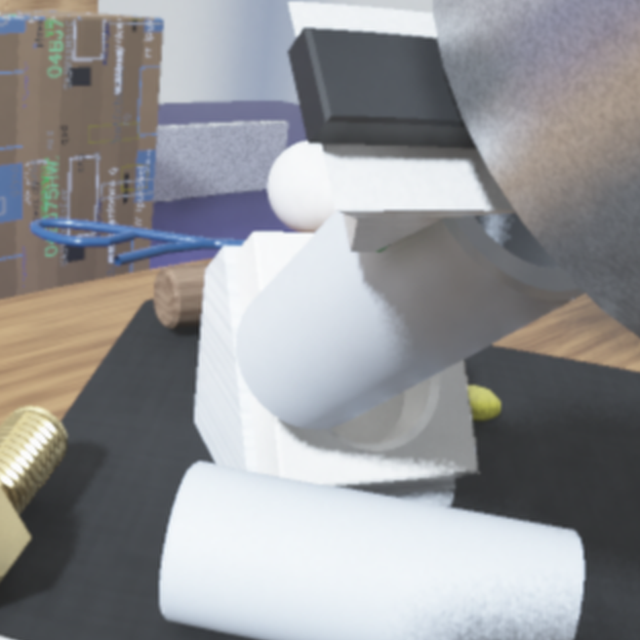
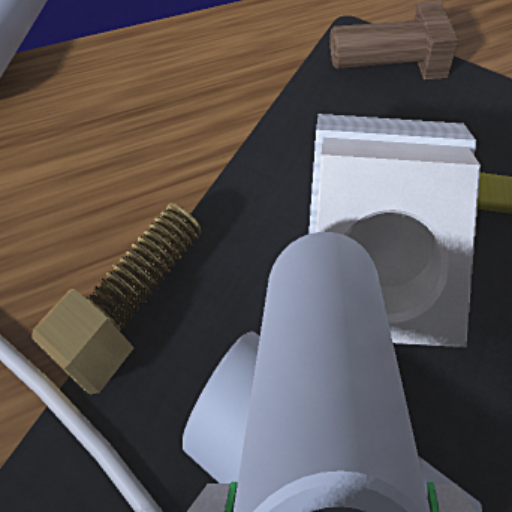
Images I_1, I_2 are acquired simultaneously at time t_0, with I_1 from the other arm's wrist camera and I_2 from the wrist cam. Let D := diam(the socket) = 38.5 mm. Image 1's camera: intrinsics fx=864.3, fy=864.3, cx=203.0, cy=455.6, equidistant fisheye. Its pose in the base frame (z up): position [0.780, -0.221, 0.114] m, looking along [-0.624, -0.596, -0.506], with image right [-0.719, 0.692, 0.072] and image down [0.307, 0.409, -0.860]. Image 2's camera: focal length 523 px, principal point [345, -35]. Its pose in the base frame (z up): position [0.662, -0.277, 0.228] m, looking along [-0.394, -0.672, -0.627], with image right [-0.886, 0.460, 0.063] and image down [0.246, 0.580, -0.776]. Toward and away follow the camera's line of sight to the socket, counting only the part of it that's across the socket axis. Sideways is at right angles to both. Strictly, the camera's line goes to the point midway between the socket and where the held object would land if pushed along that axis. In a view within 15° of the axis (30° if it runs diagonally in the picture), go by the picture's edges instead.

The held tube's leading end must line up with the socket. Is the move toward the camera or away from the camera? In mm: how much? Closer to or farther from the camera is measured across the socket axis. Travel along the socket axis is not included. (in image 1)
away, 21.6 mm

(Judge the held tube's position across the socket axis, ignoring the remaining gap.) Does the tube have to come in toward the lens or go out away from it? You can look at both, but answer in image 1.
out

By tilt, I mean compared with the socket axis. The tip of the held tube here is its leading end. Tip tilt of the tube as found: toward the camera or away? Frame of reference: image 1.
As found, the tip is tilted 4° toward the camera.

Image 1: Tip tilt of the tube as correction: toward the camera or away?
As correction, the tip should be tilted 4° away from the camera.

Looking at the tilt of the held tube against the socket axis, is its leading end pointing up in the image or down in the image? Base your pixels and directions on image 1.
down
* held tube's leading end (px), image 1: [309, 353]
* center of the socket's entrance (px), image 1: [371, 372]
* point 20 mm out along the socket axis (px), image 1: [405, 355]
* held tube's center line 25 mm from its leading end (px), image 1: [354, 318]
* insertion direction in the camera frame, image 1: [-0.24, 0.12, 0.96]
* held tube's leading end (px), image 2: [323, 288]
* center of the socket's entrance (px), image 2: [391, 266]
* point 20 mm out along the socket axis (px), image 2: [397, 302]
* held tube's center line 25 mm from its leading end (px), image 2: [325, 338]
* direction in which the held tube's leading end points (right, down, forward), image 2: [-0.06, 0.04, 1.00]
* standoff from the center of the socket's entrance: 17.7 mm
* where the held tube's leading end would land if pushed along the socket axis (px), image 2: [325, 257]
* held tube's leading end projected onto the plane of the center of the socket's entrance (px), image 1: [284, 369]

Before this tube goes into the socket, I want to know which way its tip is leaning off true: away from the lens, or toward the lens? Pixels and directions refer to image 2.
Away from the lens

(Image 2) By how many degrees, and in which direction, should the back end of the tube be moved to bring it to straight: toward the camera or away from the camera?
4°, away from the camera
